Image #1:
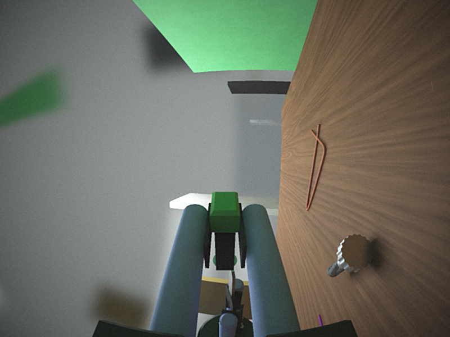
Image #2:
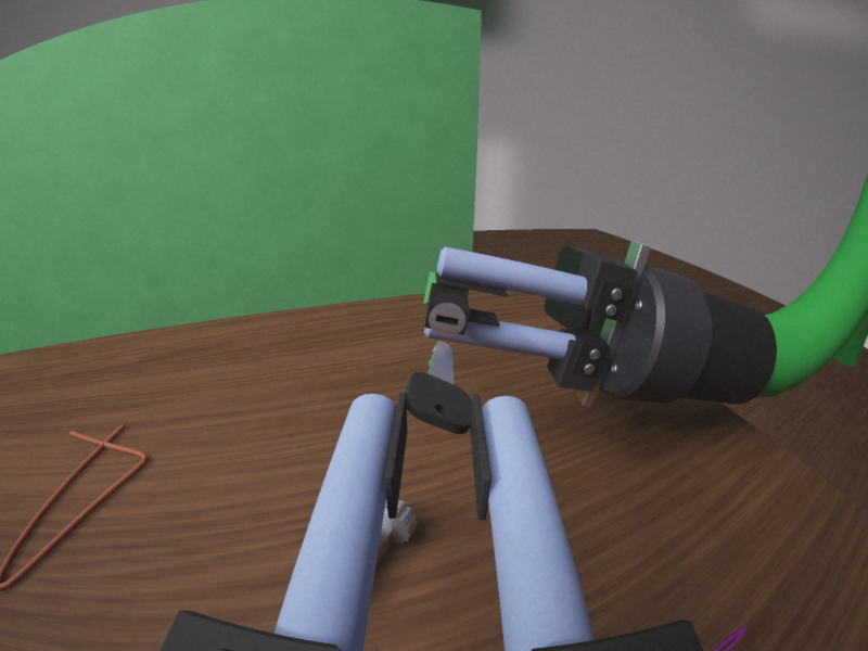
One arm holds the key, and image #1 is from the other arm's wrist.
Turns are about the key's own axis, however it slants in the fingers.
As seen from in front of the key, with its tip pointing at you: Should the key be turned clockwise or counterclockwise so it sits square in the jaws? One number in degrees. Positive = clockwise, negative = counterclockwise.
25
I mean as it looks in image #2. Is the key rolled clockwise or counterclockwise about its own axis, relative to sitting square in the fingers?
clockwise
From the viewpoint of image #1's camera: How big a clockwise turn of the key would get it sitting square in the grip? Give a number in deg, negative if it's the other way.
25
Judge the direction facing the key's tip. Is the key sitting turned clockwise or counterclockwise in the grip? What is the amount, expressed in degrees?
counterclockwise, 25 degrees
